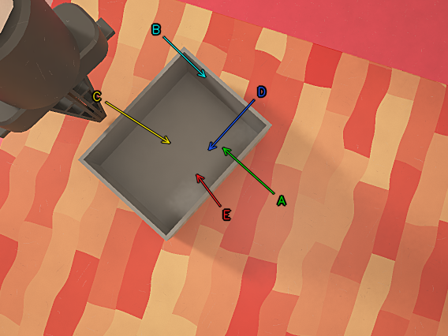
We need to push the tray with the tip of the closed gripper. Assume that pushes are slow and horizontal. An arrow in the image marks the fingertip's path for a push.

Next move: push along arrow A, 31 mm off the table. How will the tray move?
It slides, and turns counterclockwise by about 10° (seen from above).
